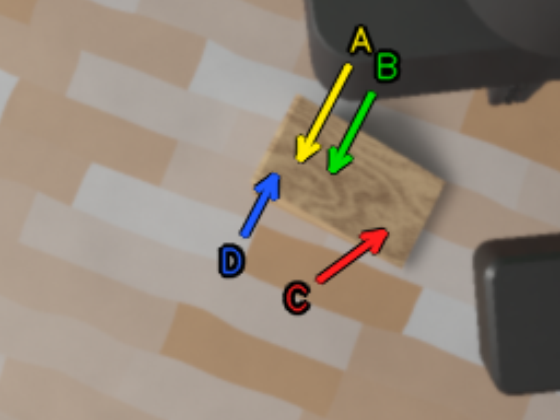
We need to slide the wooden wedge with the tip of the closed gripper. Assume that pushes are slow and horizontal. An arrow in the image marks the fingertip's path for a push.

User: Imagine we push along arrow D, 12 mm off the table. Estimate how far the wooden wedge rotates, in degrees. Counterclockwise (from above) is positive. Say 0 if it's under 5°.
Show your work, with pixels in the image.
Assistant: The push goes from (244, 234) to (274, 177).
In the image, it goes mostly up.
The center of mass is at (329, 174).
The push's line passes left of the center of mass.
Pushing up, left of the center of mass, turns it clockwise.
Answer: -20
